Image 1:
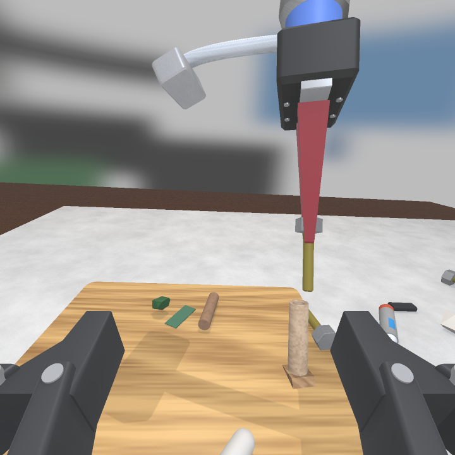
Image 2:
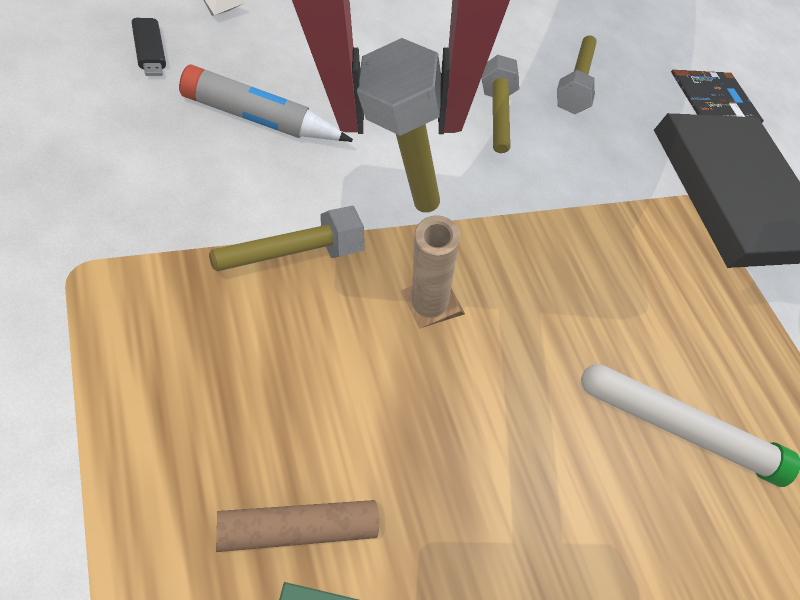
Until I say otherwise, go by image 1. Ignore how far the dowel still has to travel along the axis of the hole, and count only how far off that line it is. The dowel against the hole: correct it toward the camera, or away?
toward the camera

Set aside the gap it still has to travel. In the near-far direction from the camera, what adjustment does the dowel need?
Move it nearer the camera.

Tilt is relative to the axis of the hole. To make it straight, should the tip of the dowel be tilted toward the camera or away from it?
The tip should be tilted 9° away from the camera.

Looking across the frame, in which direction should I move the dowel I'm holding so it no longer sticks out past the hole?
To the left.
